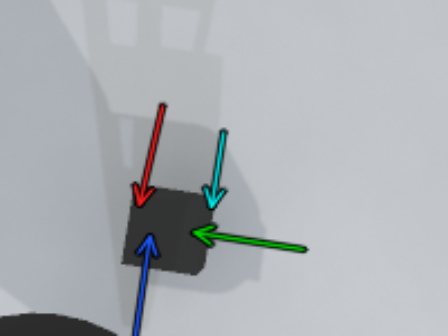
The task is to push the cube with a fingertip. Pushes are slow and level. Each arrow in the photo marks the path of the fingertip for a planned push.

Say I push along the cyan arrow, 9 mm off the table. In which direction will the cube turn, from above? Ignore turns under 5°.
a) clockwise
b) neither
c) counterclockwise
a
